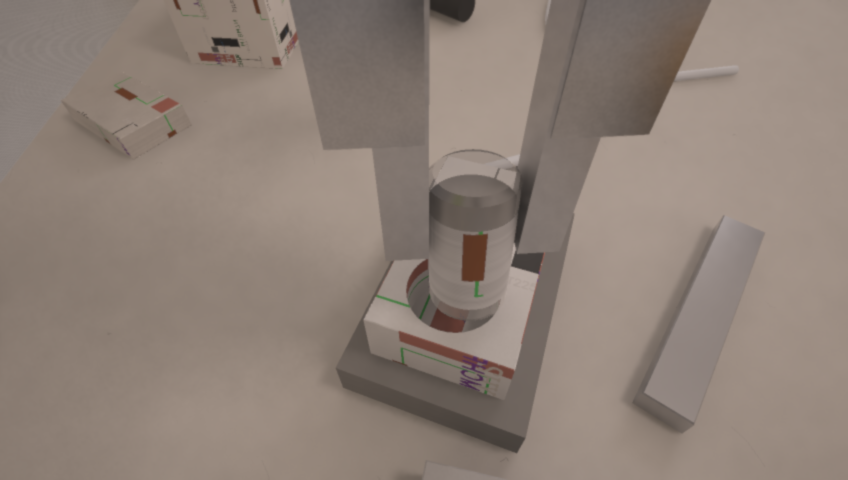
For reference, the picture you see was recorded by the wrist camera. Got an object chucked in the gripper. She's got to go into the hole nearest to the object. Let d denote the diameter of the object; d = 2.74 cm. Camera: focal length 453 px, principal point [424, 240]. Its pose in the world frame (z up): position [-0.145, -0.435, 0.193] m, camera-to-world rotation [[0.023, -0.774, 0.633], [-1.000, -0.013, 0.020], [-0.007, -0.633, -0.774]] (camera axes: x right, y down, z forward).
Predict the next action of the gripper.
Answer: Tilt the object's tail end 2° right and 7° toward the camera, pivoting on its lower end. Shift the object 5.2 mm left and 4.2 mm away from the camera. Then slide it straight in.
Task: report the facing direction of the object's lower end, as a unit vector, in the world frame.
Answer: [-0.13, -0.03, -0.99]
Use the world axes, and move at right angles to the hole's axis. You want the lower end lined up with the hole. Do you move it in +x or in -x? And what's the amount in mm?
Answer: +x, 4.8 mm
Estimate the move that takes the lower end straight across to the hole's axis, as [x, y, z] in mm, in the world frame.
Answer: [4.8, 4.7, 0.0]
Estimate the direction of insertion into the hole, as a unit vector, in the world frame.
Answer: [0.00, 0.00, -1.00]
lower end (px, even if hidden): [467, 293]
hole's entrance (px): [453, 290]
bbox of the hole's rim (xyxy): [406, 252, 500, 332]
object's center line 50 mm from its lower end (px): [473, 179]
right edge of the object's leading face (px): [500, 295]
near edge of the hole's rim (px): [448, 332]
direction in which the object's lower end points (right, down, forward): [0.03, 0.73, 0.68]
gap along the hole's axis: 5.4 mm
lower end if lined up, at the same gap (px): [454, 282]
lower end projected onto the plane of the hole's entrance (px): [466, 301]
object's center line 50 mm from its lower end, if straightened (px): [479, 194]
